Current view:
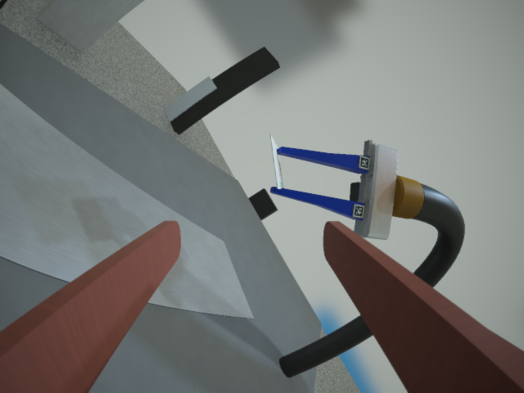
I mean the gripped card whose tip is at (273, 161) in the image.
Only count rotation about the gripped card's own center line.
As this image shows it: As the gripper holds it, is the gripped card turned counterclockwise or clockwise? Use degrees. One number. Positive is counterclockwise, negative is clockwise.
15.7
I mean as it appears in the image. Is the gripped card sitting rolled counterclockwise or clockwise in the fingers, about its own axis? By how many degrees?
15.7° counterclockwise
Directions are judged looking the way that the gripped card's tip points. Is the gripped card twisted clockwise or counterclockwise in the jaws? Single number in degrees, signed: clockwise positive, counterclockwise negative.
15.7
